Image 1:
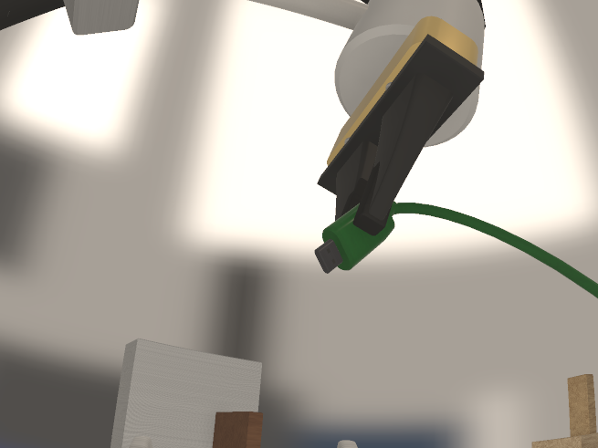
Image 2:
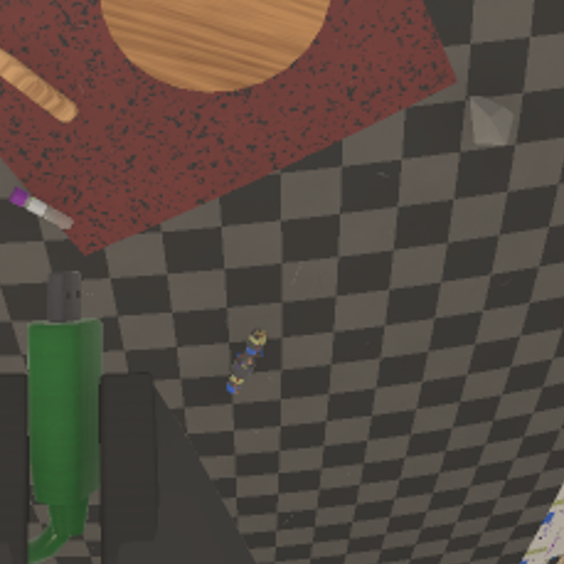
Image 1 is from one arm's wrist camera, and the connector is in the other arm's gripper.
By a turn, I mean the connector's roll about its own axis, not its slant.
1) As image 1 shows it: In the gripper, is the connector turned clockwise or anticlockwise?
Clockwise
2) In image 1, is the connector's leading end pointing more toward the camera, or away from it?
Toward
